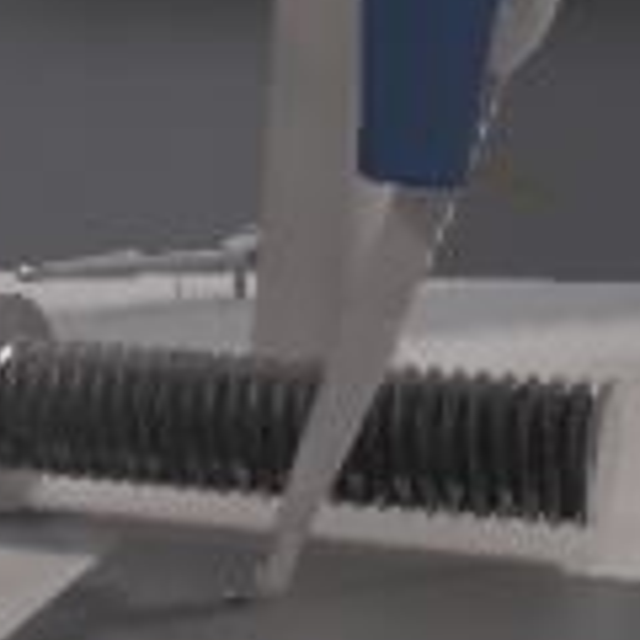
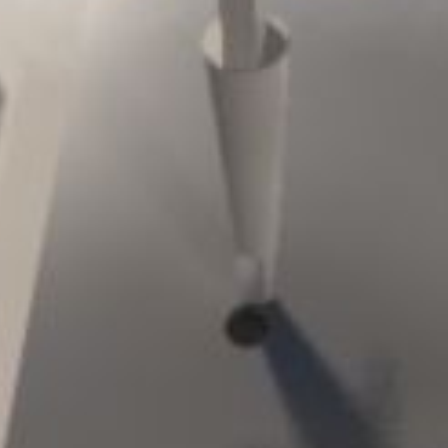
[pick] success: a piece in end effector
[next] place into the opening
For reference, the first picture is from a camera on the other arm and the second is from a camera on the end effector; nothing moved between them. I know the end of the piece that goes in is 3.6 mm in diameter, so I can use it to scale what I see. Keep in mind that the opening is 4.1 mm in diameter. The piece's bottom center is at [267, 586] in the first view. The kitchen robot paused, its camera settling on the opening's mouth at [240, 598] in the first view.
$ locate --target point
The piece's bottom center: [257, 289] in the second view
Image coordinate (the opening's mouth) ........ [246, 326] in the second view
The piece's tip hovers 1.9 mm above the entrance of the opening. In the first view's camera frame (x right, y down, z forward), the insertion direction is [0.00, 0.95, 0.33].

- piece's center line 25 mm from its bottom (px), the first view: [353, 372]
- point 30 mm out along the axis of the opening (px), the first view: [243, 326]
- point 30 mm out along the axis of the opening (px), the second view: [268, 217]
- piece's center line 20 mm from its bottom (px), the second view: [250, 143]
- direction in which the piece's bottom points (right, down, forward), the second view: [0.07, 0.63, 0.78]
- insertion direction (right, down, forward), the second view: [-0.01, 0.32, 0.95]
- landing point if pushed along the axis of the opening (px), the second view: [256, 295]
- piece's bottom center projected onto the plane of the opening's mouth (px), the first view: [267, 602]
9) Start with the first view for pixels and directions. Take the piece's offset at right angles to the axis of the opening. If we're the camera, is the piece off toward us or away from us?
toward us
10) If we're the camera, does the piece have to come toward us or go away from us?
away from us
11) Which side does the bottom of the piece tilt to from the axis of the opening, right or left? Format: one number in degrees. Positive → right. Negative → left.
-20
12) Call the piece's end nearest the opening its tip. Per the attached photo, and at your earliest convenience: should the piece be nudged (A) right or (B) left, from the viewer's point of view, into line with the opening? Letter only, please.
B
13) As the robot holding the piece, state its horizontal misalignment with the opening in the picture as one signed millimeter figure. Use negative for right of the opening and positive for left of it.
-3.0 mm
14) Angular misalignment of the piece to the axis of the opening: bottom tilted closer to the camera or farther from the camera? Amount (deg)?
3° closer
